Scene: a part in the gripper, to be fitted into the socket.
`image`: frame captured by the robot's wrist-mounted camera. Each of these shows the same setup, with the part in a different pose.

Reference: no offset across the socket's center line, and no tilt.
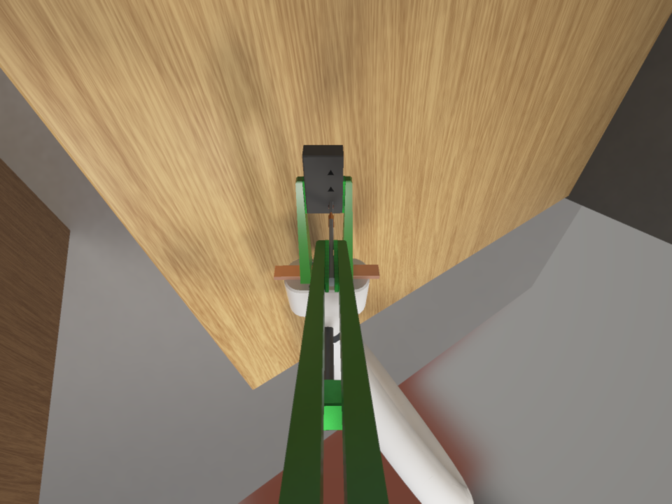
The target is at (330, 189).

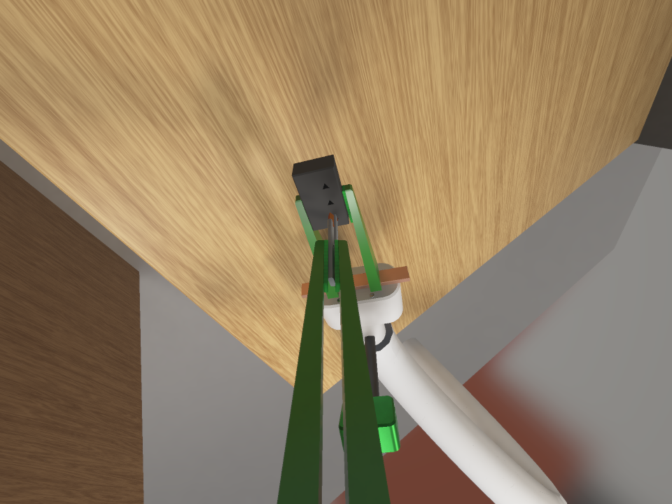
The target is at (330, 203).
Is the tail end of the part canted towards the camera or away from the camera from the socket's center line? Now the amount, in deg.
0°
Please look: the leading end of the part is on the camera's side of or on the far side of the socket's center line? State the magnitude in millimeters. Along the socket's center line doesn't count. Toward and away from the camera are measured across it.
Camera's side, 0.1 mm

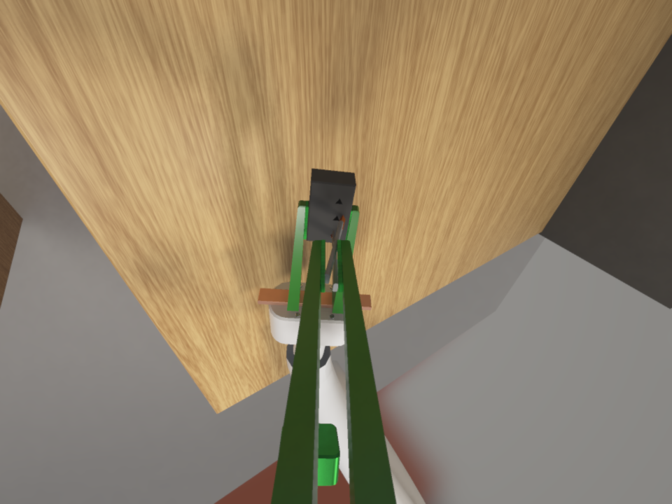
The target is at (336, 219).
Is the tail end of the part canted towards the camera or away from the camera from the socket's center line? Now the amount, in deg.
Towards, 3°
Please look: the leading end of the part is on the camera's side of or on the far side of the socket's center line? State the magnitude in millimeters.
Camera's side, 1.4 mm

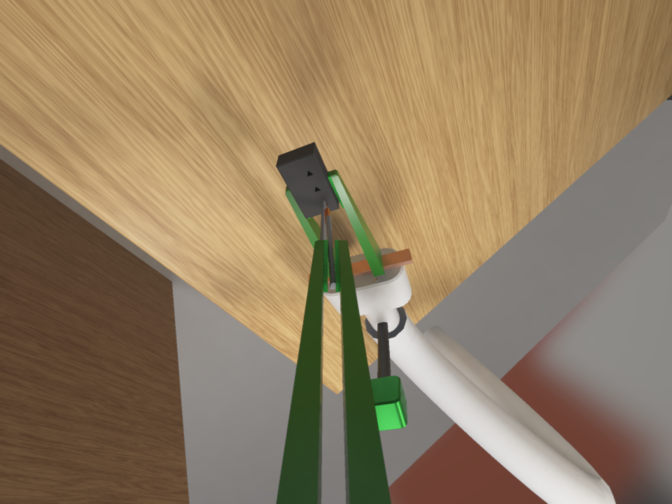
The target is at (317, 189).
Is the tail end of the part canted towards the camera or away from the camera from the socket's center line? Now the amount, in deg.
Away, 9°
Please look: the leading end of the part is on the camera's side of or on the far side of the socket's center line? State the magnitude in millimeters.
Camera's side, 2.6 mm

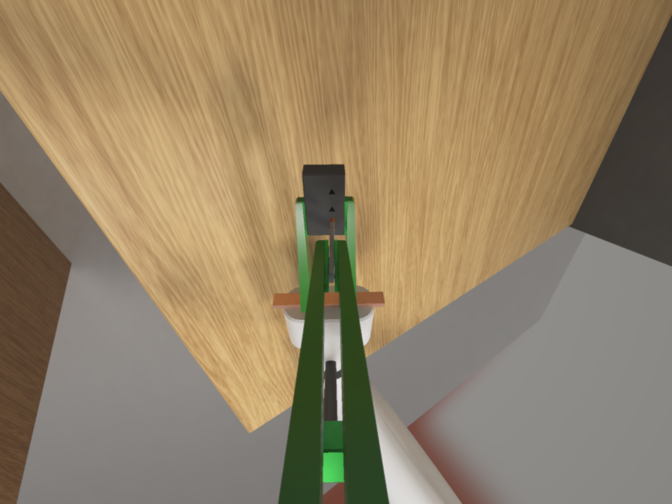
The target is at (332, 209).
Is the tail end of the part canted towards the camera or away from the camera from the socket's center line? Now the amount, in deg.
0°
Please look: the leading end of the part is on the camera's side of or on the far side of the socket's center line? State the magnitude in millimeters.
Far side, 0.2 mm

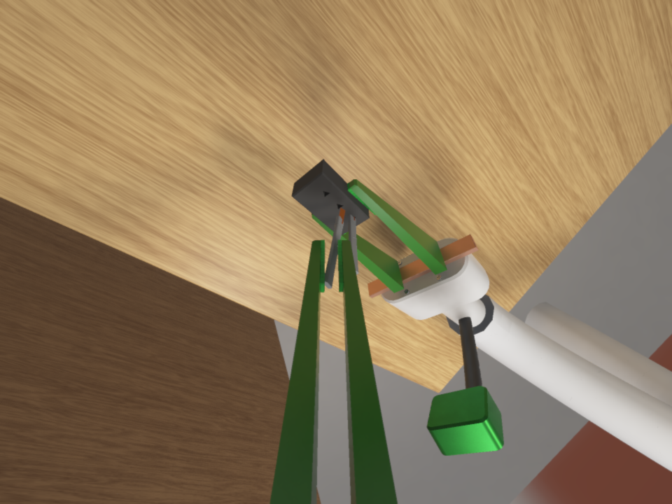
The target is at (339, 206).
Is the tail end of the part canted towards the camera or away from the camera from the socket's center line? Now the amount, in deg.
Away, 6°
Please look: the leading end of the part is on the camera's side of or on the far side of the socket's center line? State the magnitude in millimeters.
Camera's side, 2.9 mm

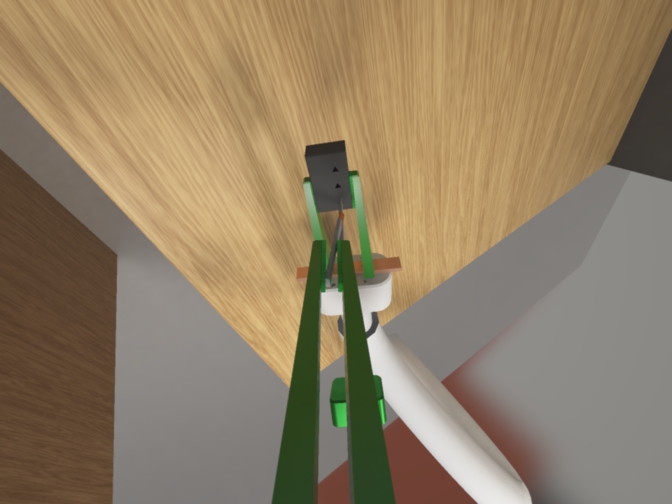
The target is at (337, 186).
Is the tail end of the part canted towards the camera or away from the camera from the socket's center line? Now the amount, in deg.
Away, 2°
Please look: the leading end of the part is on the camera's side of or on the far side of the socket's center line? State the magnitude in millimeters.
Far side, 0.7 mm

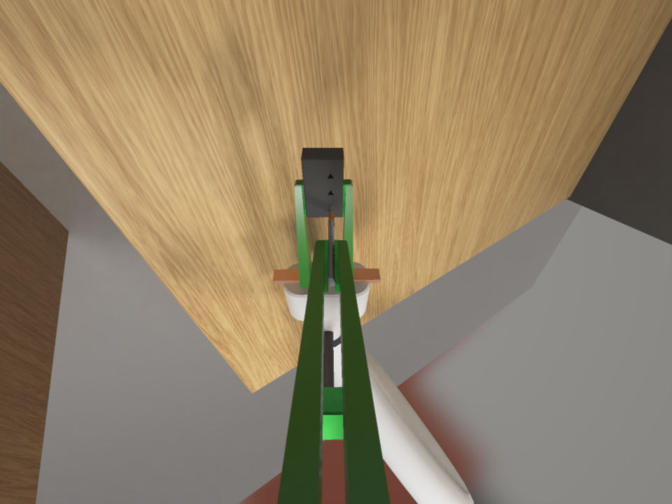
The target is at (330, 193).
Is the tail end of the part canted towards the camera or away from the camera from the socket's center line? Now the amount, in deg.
0°
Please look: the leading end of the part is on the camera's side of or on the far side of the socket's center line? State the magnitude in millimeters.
Far side, 1.2 mm
